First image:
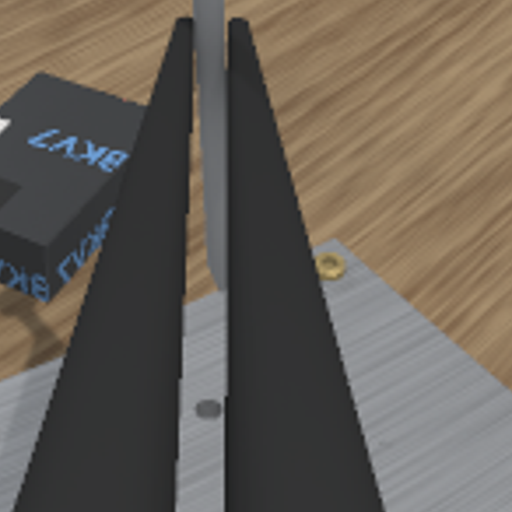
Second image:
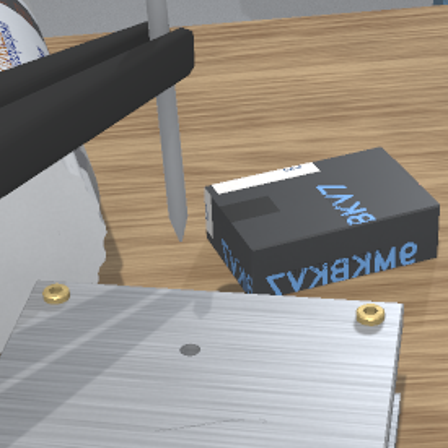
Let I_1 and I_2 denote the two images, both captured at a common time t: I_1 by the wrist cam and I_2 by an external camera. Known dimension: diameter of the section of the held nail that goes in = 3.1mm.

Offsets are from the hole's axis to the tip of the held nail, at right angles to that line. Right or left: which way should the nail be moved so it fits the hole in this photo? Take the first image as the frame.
left
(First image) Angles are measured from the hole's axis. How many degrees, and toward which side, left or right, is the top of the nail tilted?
3 degrees, left
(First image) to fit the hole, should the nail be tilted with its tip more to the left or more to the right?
left
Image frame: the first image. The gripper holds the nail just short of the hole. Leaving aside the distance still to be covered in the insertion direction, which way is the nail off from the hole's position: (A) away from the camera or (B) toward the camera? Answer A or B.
B
